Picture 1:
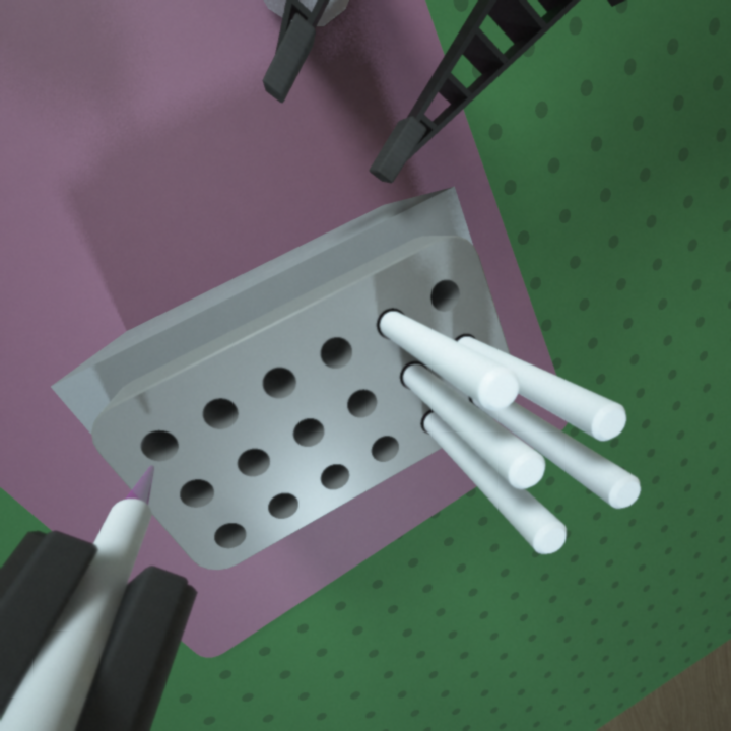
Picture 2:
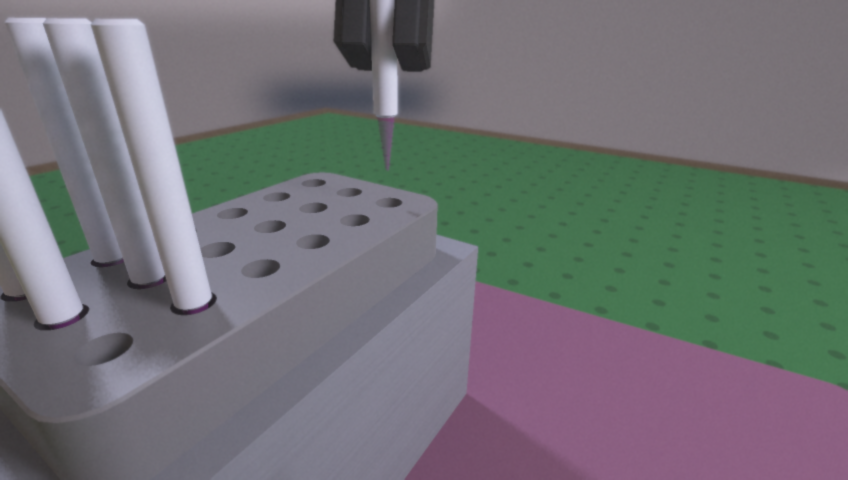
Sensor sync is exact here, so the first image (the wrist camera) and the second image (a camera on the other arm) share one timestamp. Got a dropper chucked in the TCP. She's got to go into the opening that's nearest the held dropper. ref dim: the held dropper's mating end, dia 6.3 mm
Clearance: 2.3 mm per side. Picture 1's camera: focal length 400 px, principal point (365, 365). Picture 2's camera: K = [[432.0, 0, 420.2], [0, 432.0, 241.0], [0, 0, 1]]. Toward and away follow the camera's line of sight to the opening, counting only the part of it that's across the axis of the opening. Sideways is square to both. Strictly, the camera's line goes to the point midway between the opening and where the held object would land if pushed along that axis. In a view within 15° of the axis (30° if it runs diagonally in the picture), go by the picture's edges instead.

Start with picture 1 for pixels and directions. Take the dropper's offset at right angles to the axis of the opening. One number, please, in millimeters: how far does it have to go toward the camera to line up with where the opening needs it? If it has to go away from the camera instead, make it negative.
-1 mm
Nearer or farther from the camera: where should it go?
farther
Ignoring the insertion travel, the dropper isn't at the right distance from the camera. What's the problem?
It's too close to the camera.
